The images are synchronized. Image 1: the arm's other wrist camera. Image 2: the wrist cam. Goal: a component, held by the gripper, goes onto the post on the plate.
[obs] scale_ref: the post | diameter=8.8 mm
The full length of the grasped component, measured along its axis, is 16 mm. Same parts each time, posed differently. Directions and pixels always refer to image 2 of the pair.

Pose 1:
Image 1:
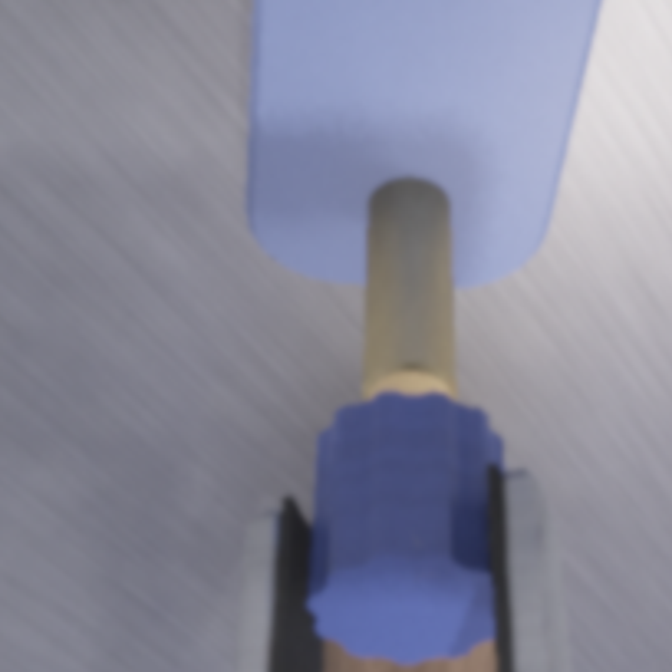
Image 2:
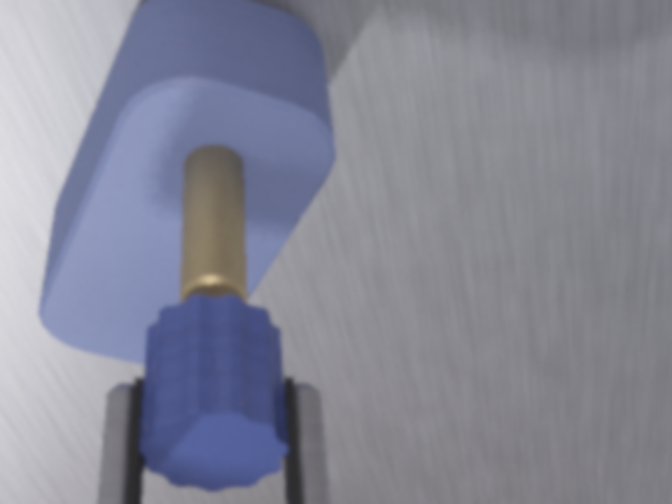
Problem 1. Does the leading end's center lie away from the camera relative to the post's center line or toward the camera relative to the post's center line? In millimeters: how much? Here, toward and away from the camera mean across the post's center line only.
0.0 mm

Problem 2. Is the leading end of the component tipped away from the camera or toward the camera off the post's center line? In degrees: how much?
0°

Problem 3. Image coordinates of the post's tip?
(213, 302)

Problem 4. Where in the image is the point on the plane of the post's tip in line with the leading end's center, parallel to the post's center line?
(213, 302)

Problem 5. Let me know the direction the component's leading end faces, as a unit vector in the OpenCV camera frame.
[0.00, -0.68, 0.73]

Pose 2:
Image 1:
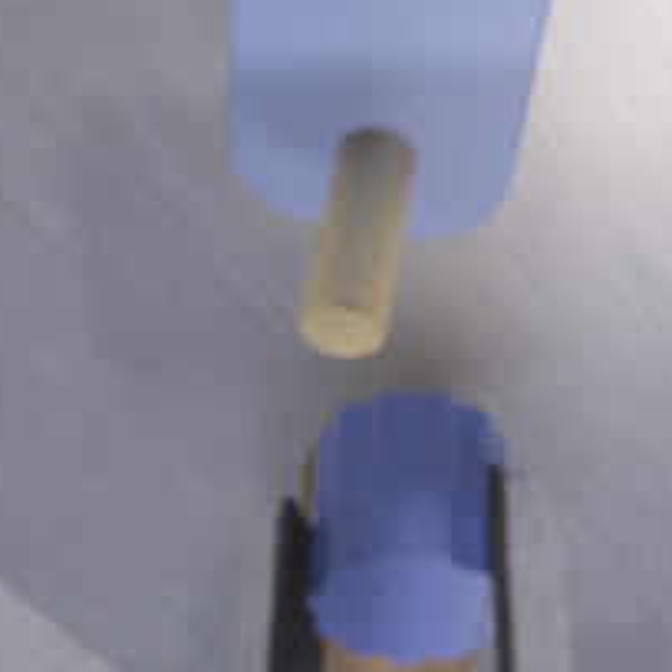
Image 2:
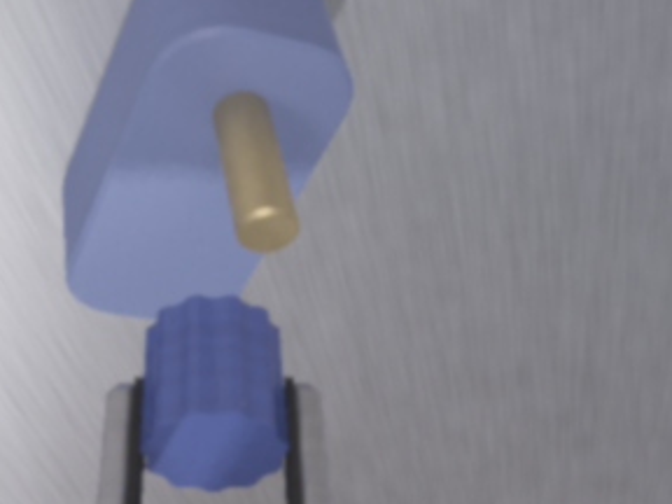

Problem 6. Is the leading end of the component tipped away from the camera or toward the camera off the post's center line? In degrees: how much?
Away, 1°

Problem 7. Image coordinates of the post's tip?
(268, 234)

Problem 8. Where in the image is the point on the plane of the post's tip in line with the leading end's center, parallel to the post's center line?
(197, 247)

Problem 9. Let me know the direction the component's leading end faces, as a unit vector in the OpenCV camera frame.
[-0.01, -0.68, 0.73]

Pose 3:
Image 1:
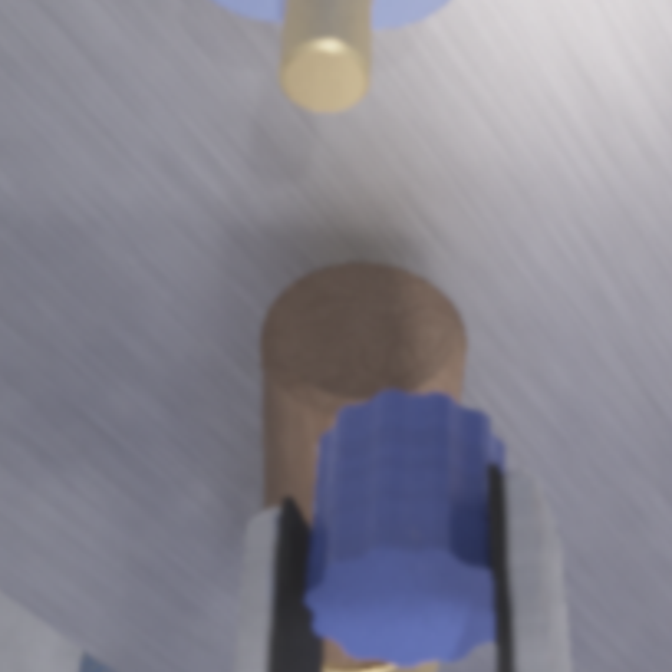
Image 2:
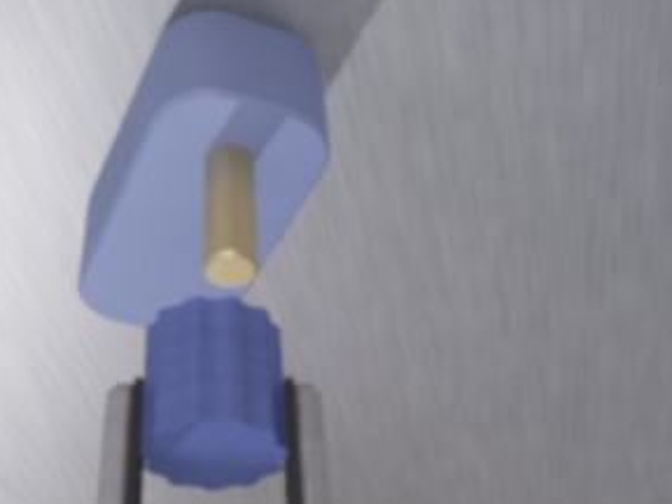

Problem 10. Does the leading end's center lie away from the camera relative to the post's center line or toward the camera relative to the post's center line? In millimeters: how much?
Toward, 21.1 mm

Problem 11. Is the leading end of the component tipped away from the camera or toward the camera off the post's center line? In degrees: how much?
Toward, 4°

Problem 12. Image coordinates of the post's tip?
(230, 271)

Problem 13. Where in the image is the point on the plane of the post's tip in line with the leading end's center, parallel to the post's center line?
(213, 175)

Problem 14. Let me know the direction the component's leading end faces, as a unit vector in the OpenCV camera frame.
[-0.01, -0.73, 0.69]

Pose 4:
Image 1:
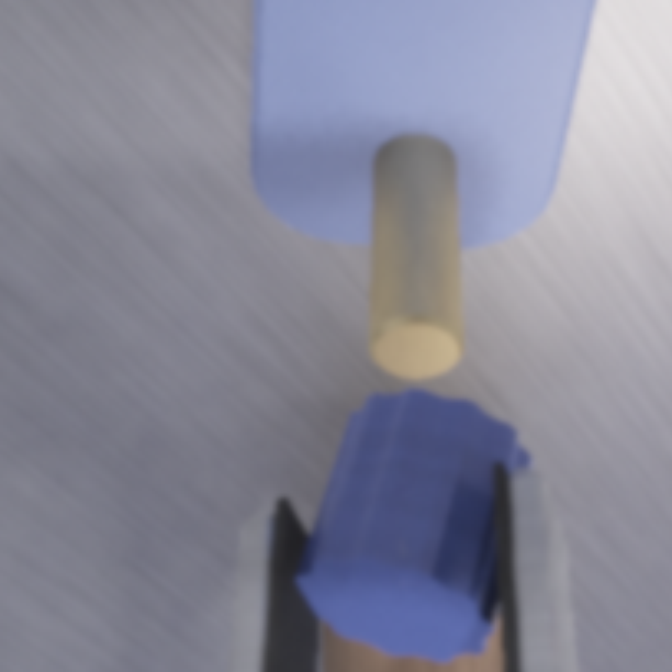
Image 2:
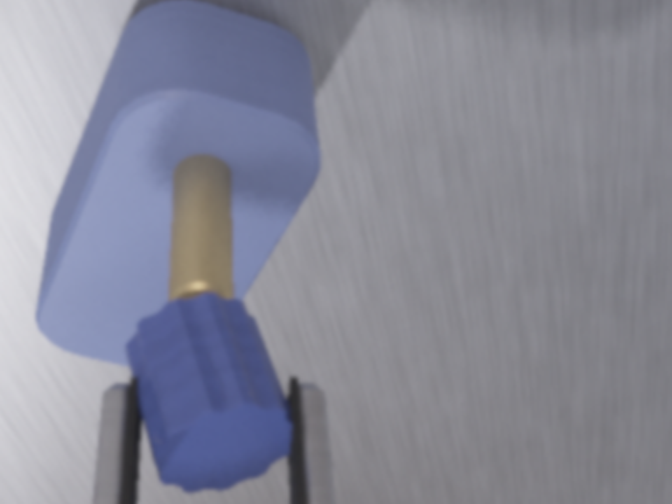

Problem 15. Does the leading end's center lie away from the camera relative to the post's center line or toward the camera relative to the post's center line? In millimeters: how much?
Toward, 3.7 mm

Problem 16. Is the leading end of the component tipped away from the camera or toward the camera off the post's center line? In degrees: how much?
Away, 1°

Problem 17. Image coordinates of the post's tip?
(200, 307)

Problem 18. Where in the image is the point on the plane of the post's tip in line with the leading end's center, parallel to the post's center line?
(192, 289)

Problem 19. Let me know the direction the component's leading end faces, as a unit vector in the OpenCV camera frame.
[-0.26, -0.65, 0.71]

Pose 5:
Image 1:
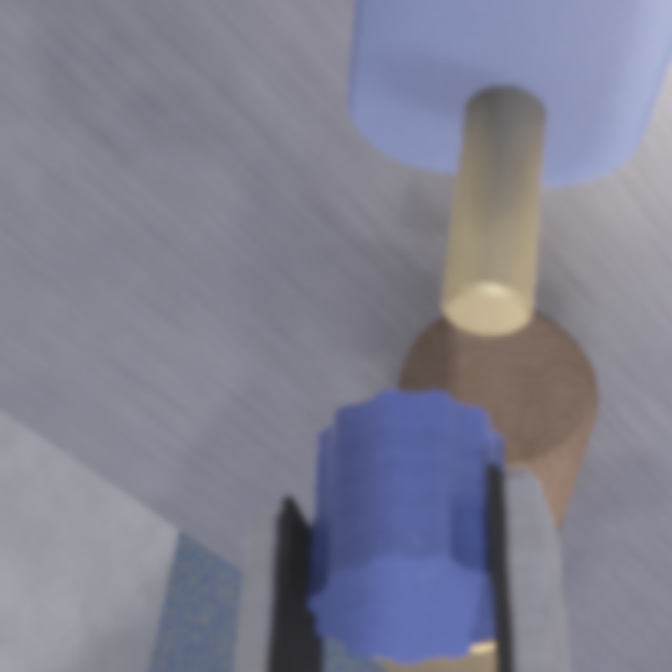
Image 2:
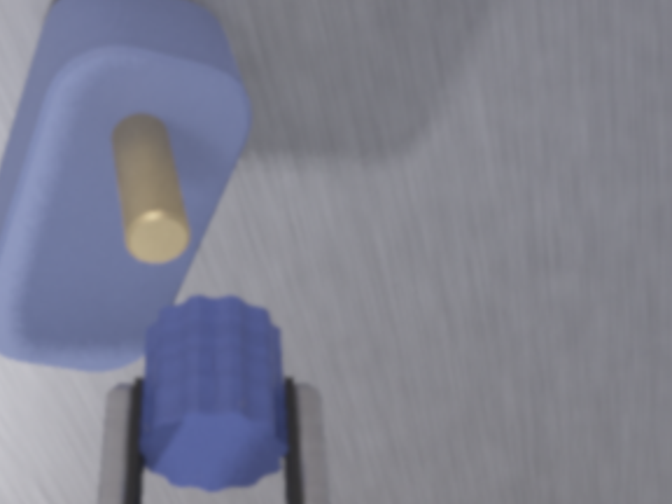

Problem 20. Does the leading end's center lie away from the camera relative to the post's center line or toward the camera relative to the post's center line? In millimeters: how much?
Away, 3.9 mm

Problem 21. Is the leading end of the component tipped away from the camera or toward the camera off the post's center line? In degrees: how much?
Toward, 7°

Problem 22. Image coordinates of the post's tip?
(158, 240)

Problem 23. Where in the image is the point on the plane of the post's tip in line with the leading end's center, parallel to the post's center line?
(195, 255)

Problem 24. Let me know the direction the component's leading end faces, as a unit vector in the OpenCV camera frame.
[0.00, -0.68, 0.73]

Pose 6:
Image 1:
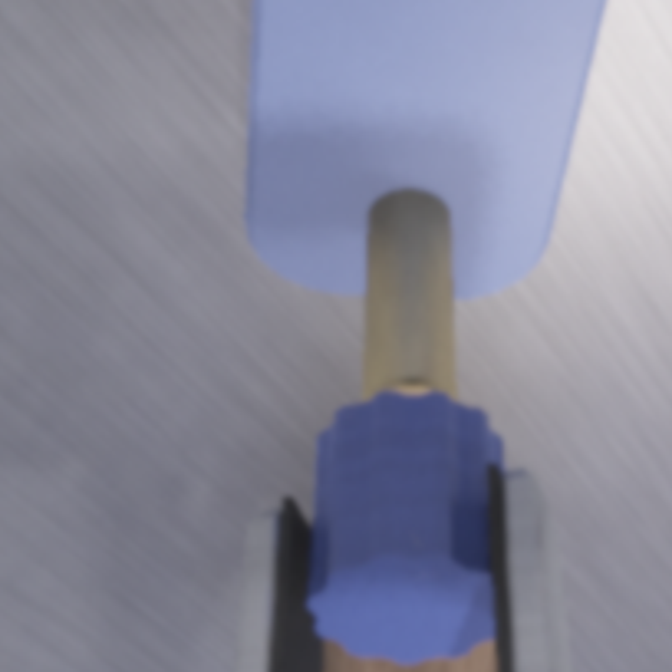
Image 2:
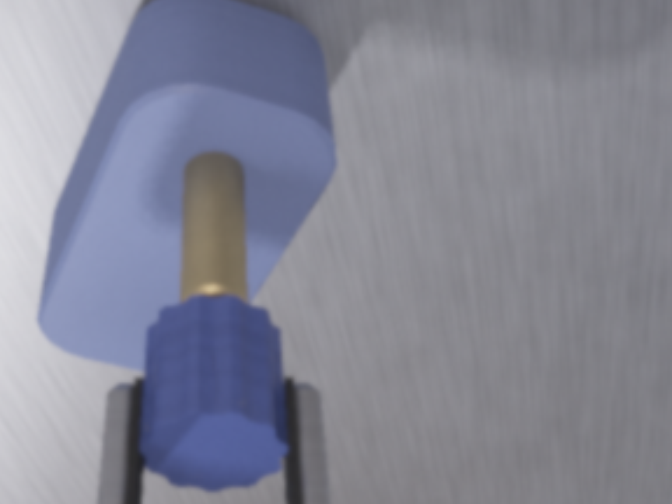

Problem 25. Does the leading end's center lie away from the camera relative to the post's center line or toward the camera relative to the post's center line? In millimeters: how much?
Away, 0.1 mm

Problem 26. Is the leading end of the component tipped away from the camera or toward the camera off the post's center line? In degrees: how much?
0°

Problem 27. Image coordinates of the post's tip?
(213, 311)

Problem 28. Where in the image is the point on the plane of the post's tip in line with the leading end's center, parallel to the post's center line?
(213, 311)

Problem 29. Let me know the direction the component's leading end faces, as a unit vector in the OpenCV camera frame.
[0.00, -0.68, 0.73]
